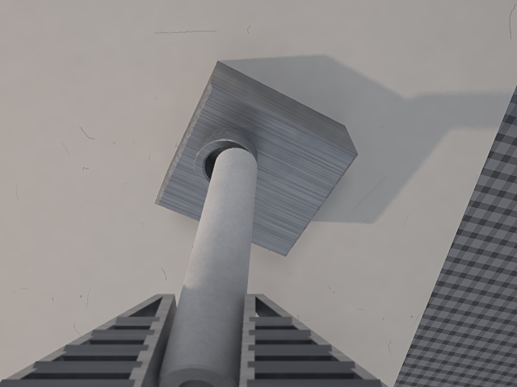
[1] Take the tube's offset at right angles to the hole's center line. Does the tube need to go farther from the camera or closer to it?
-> Farther from the camera, by 5.2 mm.

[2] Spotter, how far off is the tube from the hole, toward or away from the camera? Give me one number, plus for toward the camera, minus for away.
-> +5.2 mm

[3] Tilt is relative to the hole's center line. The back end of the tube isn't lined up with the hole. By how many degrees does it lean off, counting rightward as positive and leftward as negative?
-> -2°

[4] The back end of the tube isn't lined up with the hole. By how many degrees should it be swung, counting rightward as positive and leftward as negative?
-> +2°

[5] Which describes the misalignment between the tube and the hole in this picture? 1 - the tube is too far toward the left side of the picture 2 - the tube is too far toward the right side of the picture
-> 2

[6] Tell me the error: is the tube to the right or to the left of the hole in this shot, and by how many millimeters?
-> To the right, 3.6 millimeters

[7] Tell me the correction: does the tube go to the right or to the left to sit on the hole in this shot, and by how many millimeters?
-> To the left, 3.6 millimeters
